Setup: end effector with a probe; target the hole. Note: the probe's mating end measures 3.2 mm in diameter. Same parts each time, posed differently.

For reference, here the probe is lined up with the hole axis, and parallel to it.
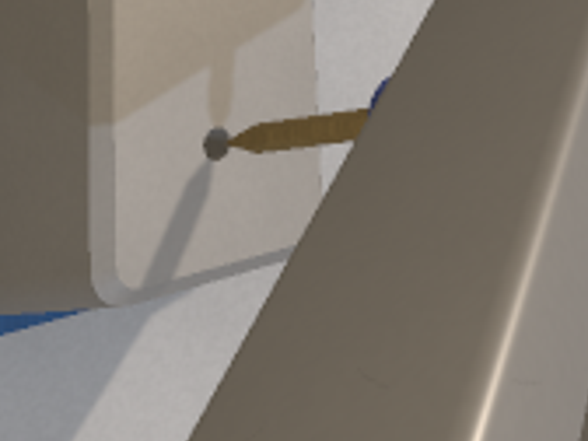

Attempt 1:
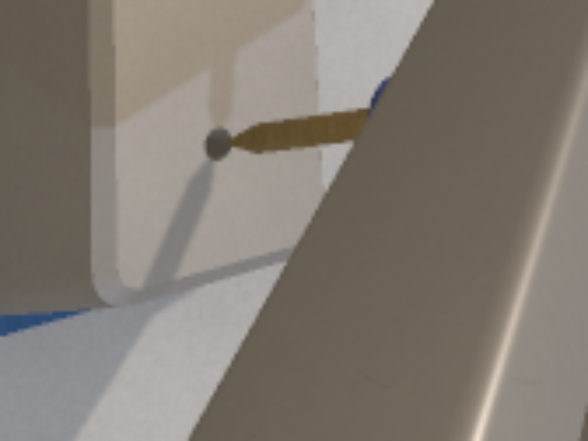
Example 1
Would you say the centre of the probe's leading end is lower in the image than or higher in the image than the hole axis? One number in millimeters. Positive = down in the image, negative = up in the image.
0.0

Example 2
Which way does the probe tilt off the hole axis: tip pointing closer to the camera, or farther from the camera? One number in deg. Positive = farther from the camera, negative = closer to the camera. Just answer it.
0

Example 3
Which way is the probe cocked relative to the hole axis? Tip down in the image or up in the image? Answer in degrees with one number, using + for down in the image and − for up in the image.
0

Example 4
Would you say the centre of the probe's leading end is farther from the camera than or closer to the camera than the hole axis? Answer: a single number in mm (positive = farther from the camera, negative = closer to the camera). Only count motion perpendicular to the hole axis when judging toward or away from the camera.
0.0
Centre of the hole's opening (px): [218, 144]
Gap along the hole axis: 1.5 mm

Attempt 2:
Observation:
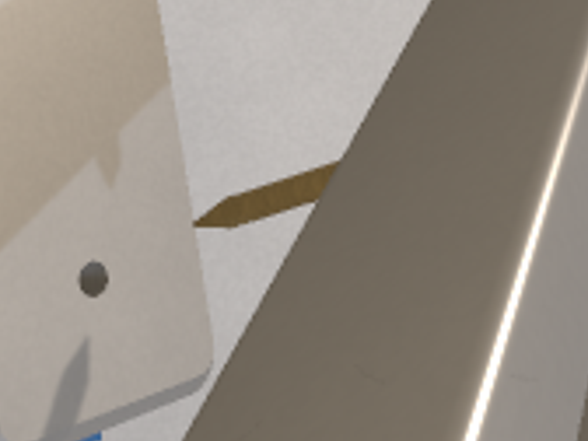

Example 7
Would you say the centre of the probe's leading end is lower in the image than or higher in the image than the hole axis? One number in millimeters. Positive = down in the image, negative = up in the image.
-1.8

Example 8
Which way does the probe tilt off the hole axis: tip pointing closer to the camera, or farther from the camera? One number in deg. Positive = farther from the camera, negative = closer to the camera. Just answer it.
1

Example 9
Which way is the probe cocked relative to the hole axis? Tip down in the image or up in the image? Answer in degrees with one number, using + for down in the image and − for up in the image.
-2

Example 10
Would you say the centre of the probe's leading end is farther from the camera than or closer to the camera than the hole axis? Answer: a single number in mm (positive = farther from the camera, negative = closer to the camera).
3.1
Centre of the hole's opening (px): [93, 279]
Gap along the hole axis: 10.8 mm
